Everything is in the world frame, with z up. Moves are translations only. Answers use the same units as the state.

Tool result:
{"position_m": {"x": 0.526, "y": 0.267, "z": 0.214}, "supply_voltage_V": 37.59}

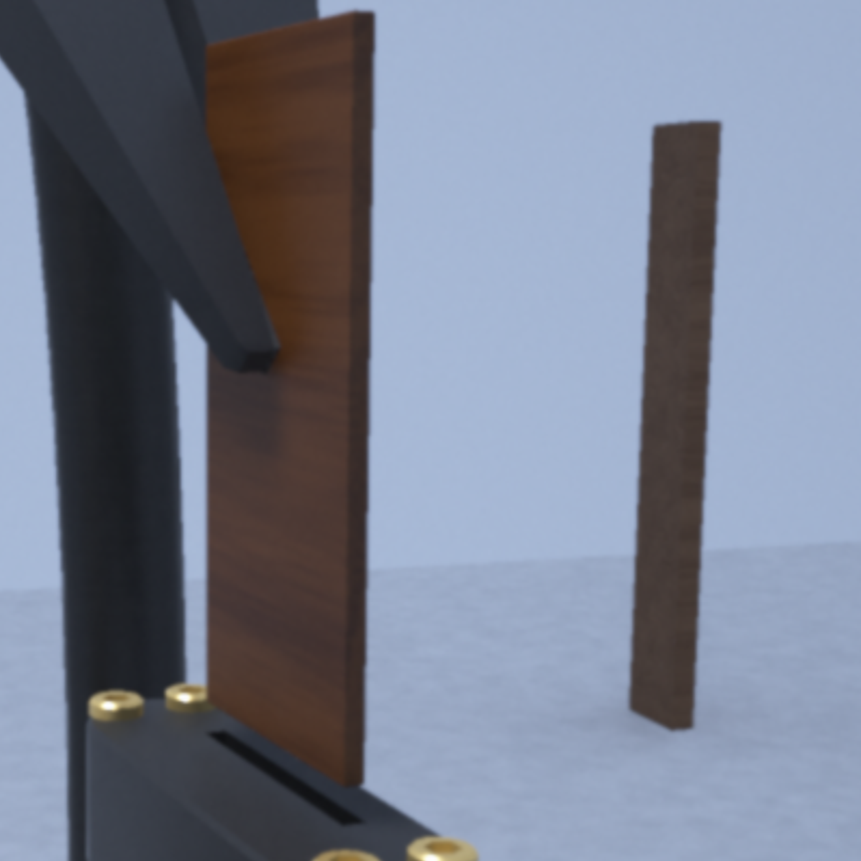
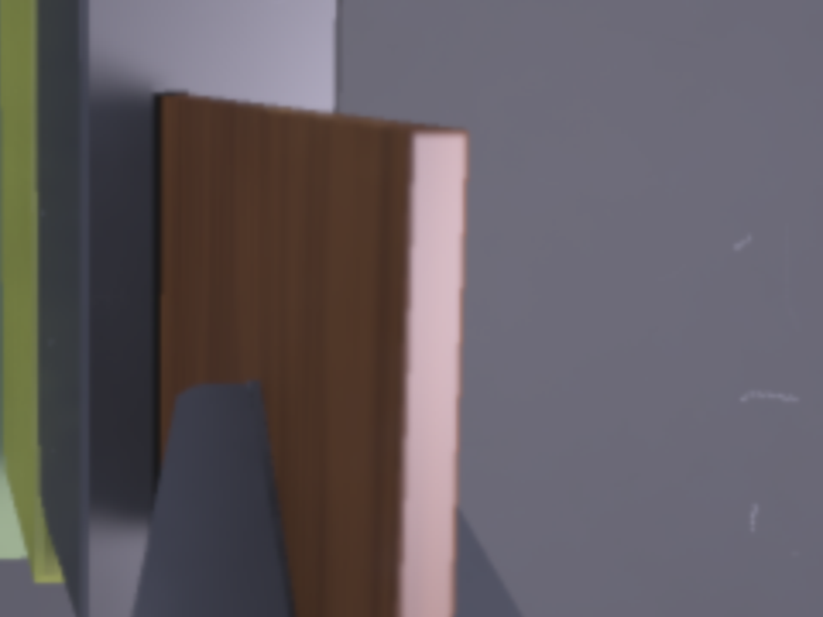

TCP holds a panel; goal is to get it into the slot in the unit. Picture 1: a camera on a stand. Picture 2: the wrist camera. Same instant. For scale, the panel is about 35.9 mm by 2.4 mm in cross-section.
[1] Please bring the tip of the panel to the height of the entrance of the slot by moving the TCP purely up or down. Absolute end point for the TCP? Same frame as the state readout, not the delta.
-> {"x": 0.526, "y": 0.267, "z": 0.210}
